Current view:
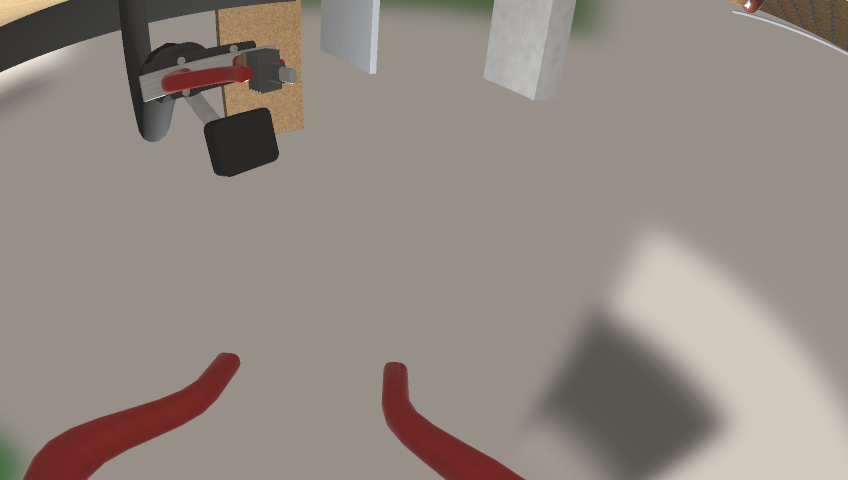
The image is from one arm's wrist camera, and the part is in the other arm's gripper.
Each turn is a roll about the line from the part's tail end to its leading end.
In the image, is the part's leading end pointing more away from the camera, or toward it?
toward
